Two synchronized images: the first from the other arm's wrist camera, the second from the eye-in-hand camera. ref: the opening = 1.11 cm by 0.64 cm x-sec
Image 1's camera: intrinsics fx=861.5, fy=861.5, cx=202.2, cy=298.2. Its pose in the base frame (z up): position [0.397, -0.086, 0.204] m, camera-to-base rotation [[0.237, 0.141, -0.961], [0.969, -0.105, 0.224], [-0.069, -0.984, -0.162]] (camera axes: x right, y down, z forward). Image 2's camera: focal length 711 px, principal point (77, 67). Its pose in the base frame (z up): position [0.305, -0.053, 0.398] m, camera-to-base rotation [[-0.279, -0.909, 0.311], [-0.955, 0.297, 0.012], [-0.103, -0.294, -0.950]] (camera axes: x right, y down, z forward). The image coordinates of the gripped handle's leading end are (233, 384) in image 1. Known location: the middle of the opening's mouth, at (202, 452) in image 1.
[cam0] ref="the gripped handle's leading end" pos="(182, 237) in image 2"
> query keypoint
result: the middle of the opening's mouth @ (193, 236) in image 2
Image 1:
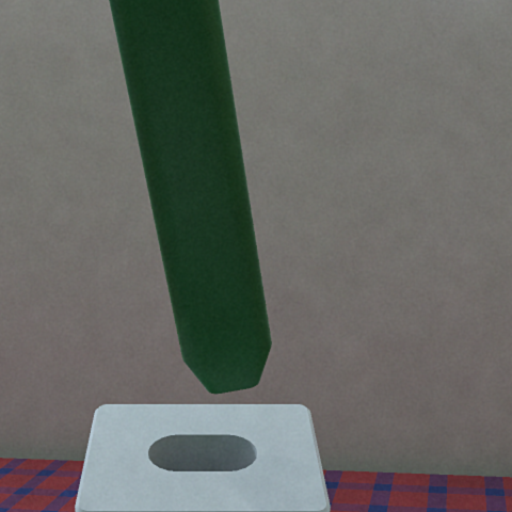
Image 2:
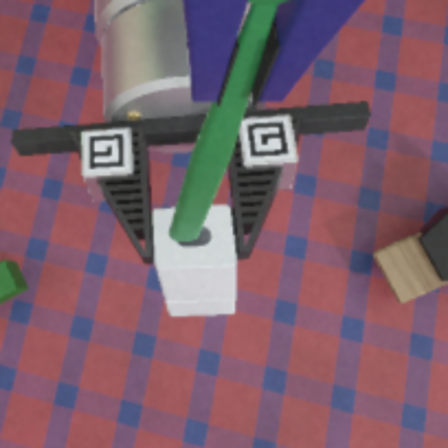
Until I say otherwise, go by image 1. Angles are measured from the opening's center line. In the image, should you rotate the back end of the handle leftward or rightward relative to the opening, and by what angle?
Rightward, 10°
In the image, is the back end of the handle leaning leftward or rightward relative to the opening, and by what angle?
Leftward, 10°
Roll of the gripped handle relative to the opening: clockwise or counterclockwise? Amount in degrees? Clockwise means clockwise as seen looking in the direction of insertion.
counterclockwise, 3°
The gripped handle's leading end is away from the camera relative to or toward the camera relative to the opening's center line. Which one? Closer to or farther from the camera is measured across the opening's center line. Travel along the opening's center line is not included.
away
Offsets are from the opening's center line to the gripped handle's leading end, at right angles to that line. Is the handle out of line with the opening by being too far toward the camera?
No
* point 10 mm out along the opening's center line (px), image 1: (202, 366)
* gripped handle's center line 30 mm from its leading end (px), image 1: (180, 89)
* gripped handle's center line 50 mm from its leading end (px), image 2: (207, 167)
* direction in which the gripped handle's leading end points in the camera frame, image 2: [0.01, 0.53, 0.85]
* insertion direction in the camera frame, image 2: [0.18, 0.54, 0.83]
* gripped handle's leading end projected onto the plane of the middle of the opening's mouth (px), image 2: (183, 244)
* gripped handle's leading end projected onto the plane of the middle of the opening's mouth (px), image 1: (232, 438)
